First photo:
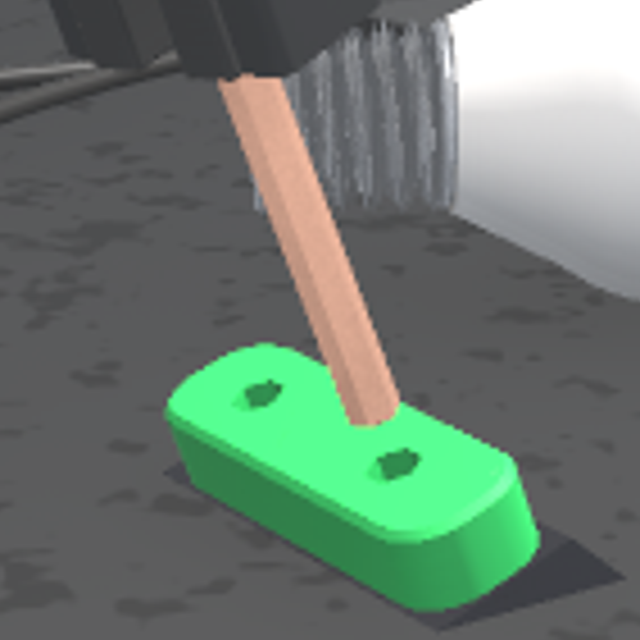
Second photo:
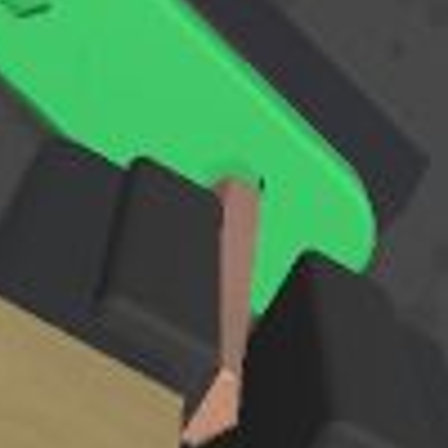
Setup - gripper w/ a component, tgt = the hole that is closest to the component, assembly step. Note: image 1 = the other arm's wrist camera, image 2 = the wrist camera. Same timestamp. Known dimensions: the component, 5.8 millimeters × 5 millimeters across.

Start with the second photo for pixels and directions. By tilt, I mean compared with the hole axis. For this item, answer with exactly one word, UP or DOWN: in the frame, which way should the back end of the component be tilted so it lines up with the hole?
DOWN

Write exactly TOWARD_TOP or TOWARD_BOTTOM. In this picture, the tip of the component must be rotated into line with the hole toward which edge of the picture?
TOWARD_TOP

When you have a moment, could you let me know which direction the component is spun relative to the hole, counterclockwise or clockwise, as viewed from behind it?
Counterclockwise
